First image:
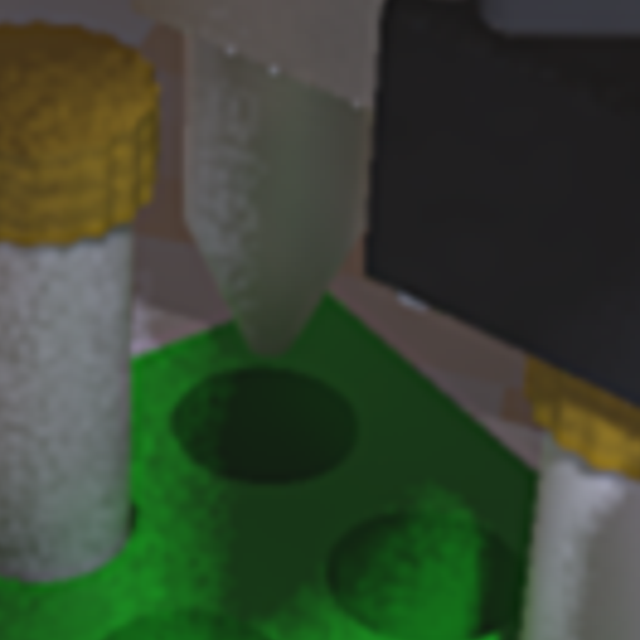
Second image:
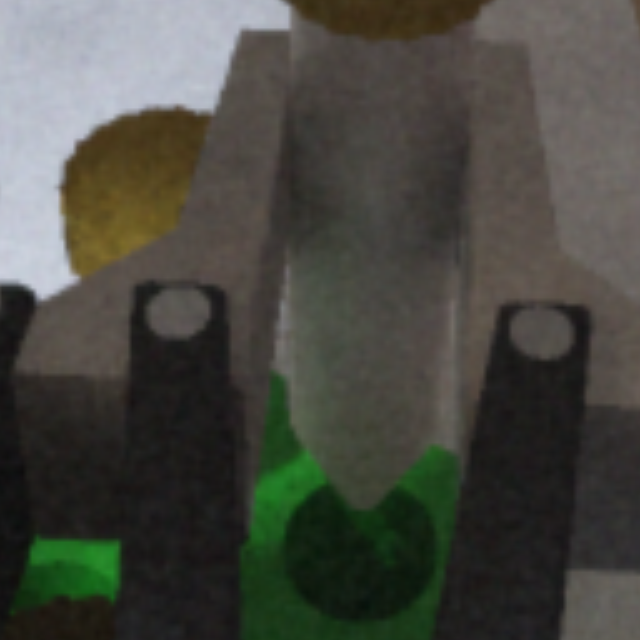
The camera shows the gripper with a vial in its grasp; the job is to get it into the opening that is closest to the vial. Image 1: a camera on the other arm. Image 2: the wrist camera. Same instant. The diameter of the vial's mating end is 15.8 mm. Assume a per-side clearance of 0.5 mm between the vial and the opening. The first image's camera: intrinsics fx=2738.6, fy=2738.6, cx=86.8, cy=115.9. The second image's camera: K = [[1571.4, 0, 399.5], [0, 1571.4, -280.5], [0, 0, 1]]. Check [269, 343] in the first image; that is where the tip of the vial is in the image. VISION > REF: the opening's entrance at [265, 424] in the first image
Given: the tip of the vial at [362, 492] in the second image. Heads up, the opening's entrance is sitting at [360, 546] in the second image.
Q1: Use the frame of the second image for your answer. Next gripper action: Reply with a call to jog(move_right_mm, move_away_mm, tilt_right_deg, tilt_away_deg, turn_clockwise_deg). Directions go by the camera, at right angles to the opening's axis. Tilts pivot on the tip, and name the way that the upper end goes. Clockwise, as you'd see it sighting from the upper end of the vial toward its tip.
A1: jog(-0.1, 0.0, 0, 0, 0)

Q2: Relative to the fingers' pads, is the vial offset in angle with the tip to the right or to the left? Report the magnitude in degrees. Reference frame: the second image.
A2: 0 degrees
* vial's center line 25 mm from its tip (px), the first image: [280, 101]
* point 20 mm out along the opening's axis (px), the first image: [273, 241]
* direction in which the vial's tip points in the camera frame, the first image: [0.00, 0.85, 0.53]
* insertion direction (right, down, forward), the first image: [0.00, 0.84, 0.54]
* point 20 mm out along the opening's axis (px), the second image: [364, 424]
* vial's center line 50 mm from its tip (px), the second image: [378, 139]
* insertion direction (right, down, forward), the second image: [-0.03, 0.87, 0.49]
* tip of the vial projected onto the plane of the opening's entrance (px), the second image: [361, 546]
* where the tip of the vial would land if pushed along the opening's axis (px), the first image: [265, 423]

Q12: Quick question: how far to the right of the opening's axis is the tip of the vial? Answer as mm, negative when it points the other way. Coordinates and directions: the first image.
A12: 0.0
